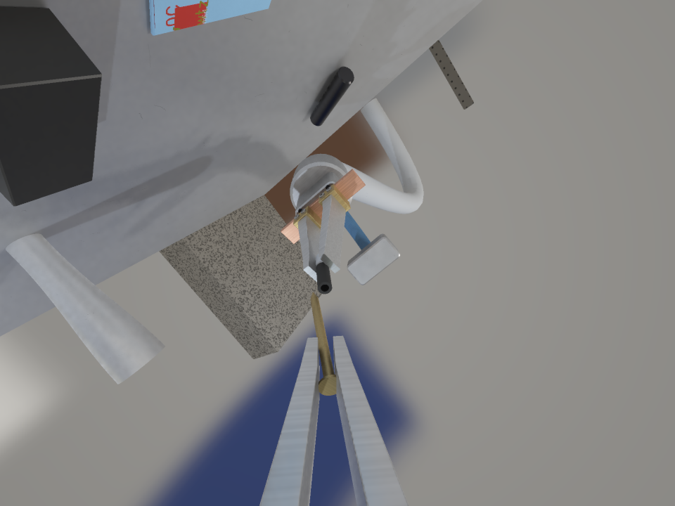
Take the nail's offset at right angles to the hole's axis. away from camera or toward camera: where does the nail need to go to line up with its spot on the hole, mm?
toward camera, 2 mm
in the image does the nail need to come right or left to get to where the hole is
right
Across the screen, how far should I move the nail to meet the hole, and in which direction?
7 mm to the right
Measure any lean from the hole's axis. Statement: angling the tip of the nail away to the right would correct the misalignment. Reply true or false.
true
